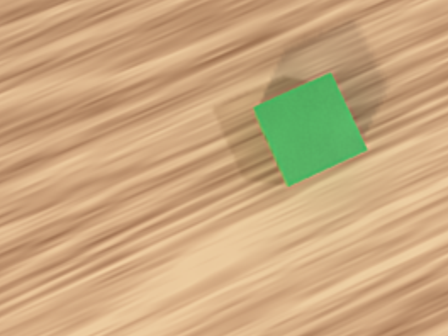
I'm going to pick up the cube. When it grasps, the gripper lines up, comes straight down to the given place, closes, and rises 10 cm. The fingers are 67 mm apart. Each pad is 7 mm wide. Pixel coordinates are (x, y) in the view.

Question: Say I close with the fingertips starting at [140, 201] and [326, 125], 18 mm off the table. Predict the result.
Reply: A finger hits the cube on the way in.
